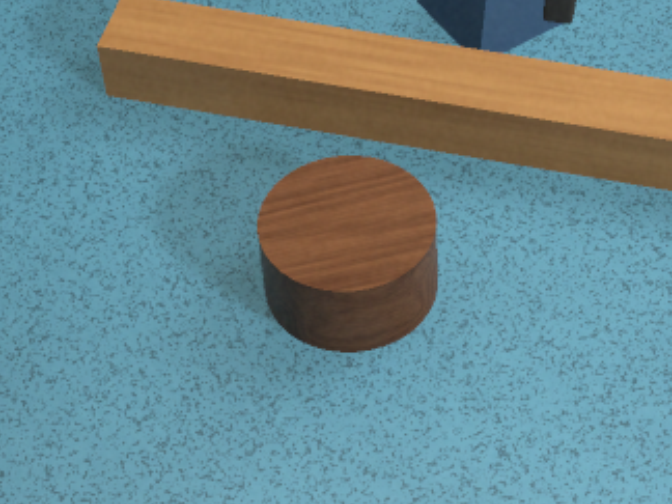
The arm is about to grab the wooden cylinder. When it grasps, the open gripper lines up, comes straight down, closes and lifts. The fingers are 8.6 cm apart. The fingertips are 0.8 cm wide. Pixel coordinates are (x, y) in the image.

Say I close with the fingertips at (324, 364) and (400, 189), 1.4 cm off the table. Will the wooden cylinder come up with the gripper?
Yes
